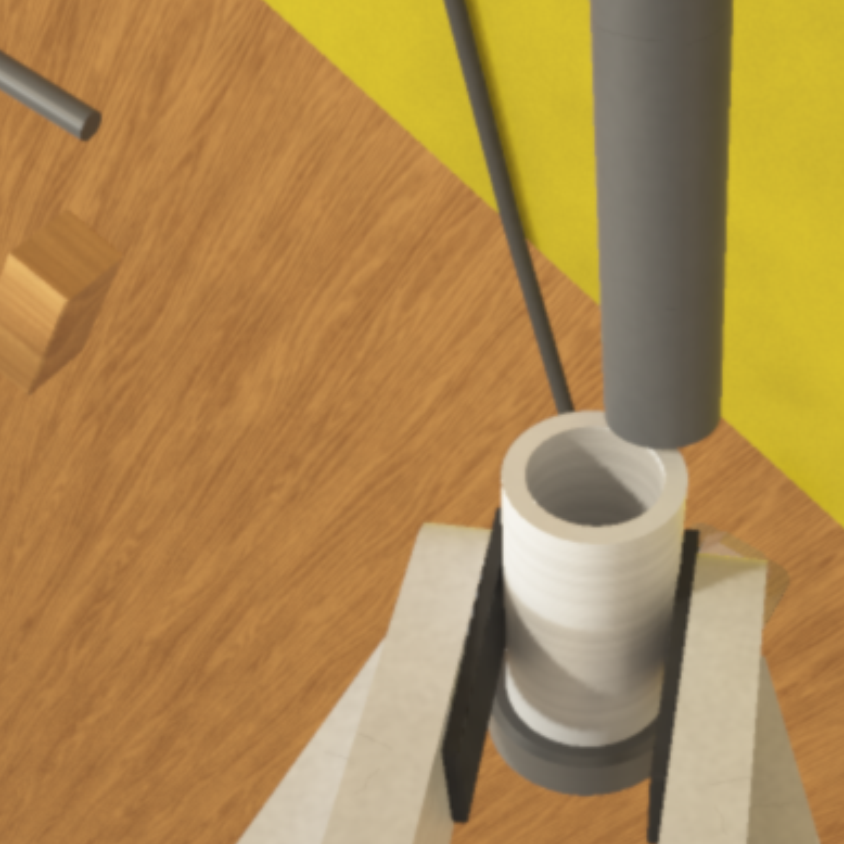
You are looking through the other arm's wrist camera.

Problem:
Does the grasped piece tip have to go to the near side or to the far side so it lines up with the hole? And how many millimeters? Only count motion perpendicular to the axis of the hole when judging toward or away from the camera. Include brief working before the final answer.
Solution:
Tip at (662, 411), hole at (595, 475)
Gap along the axis ≈ 0.5 mm
Pushed straight in, it lands at (662, 418)
Its miss has a component of 61.5 px to the far side
Scale that way ≈ 10.79 px/mm
Offset = 61.5 / 10.79 = 5.7 mm
Answer: 5.7 mm to the near side
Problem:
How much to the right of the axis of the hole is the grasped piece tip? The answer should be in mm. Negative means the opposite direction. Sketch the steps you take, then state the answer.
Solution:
Tip at (662, 411), hole at (595, 475)
Gap along the axis ≈ 0.5 mm
Pushed straight in, it lands at (662, 418)
Its miss has a component of 63.7 px right
Scale that way ≈ 15.38 px/mm
Offset = 63.7 / 15.38 = 4.1 mm
Answer: 4.1
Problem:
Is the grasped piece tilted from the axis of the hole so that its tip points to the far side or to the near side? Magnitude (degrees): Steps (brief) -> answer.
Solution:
Tip at (662, 411)
20 mm back along its center line: (662, 137)
If it were straight, that would be at (683, 153)
The difference has a component of 16.7 px to the far side
At about 10.21 px/mm, that's 16.7 / 10.21 = 1.6 mm
Its back end leans asin(1.6 / 20) = 5° that way, so its tip points to the near side
Answer: 5° to the near side
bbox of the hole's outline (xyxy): [524, 426, 664, 526]
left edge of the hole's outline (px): (524, 470)
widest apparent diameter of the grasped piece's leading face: 117 px
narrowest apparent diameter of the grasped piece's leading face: 73 px
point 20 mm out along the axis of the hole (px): (604, 217)
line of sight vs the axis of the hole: 45°
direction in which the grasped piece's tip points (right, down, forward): [-0.02, 0.71, 0.71]
